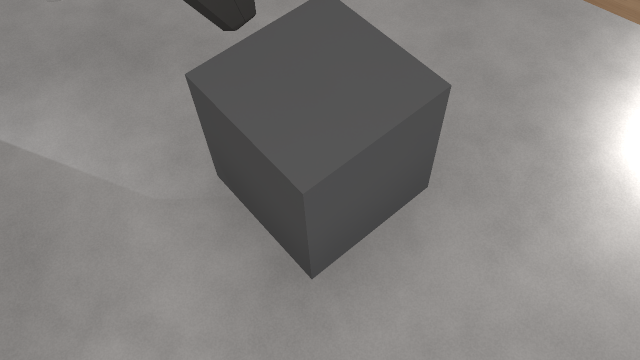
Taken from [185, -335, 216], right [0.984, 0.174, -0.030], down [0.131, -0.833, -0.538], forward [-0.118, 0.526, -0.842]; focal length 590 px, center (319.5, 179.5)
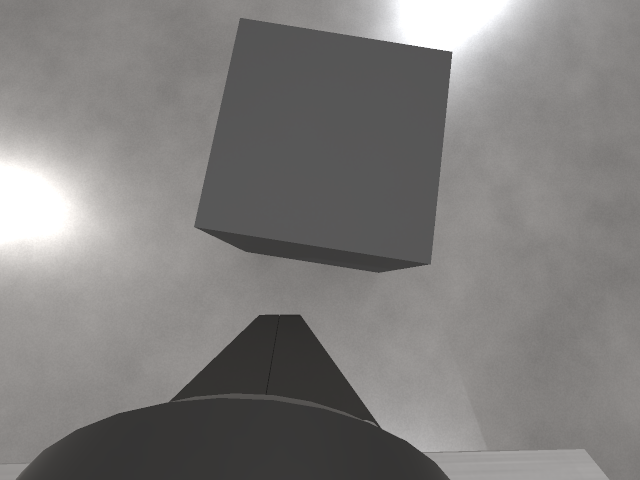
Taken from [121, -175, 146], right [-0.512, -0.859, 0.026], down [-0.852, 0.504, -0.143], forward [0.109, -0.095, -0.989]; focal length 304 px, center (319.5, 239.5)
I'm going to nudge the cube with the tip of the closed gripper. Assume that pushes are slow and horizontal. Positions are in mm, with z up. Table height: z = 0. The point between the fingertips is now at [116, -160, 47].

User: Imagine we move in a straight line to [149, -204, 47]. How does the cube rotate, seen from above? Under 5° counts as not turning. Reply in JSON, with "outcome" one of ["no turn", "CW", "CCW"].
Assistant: {"outcome": "CCW"}

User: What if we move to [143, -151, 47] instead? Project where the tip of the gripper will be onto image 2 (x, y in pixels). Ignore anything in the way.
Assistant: [215, 262]

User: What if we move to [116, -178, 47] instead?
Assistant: [330, 294]
